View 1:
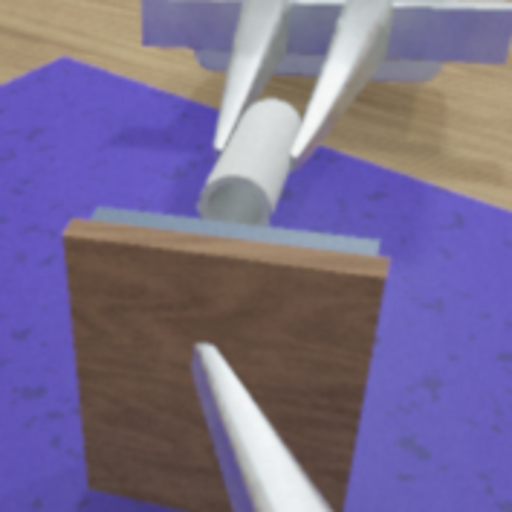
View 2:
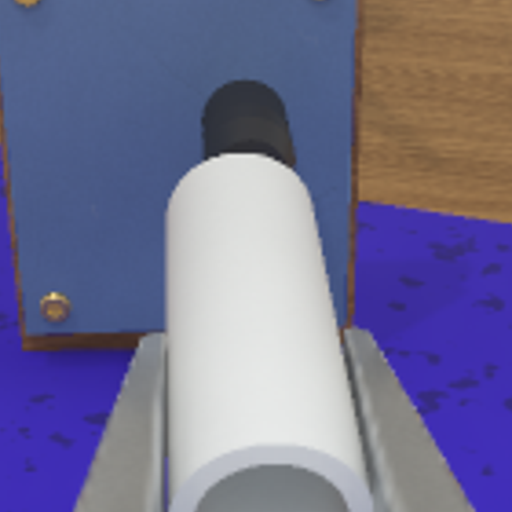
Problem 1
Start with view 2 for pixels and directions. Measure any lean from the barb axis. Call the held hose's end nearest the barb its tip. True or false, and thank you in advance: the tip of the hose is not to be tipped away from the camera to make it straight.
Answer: False

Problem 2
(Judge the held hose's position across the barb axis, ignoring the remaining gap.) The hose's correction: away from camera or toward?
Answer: Away from the camera.

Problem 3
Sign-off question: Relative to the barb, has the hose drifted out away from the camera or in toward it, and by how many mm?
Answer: In toward the camera, 2.1 mm

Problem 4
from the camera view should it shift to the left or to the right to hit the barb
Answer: to the right

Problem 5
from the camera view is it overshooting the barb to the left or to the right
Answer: to the left

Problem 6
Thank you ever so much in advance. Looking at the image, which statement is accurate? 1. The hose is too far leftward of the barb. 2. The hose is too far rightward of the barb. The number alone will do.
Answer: 1
